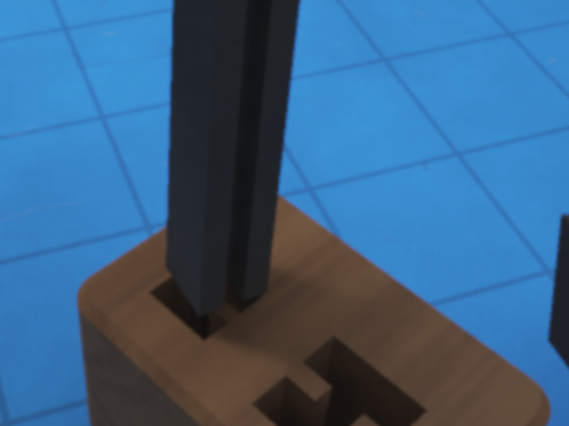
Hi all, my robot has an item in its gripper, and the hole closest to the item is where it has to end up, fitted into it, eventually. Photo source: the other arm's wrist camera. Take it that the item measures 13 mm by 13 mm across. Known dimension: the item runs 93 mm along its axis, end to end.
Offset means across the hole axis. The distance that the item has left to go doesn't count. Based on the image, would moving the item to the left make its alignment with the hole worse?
No

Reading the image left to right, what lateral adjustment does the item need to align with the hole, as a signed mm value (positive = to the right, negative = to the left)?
-1.6 mm

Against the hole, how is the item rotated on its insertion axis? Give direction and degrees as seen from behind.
Clockwise 17°

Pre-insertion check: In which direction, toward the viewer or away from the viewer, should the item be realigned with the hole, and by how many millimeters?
Toward the viewer, 1.2 mm

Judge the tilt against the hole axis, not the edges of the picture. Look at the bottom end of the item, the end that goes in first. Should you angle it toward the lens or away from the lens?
away
